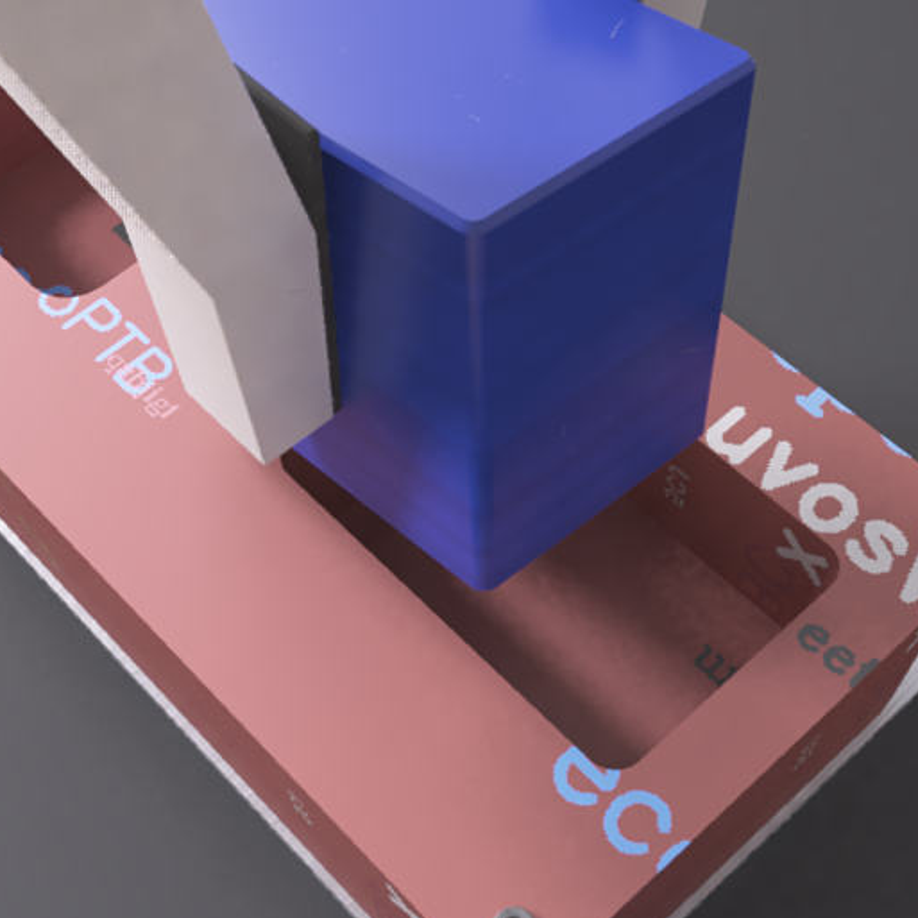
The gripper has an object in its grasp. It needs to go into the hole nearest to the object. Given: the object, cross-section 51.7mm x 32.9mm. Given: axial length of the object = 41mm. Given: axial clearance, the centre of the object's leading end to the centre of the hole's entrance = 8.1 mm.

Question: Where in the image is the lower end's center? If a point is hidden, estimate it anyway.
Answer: [429, 393]

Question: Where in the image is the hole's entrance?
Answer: [551, 508]

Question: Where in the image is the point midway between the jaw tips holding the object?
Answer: [433, 280]

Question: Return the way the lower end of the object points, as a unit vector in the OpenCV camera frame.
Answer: [0.05, 0.60, 0.80]

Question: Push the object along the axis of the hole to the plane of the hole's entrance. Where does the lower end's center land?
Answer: [432, 436]

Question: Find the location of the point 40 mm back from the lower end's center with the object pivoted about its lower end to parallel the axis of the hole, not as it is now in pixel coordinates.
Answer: [406, 100]

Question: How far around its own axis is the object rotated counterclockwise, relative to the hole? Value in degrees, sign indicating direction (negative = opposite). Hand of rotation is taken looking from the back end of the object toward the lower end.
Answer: 0.5

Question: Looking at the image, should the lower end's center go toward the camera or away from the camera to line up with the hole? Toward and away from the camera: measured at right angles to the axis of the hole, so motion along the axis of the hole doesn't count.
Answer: Toward

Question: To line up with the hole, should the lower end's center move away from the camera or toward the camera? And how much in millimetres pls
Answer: Toward, 10.0 mm

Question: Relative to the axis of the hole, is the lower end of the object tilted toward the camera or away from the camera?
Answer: Toward

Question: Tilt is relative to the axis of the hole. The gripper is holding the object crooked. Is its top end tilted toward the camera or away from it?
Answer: away
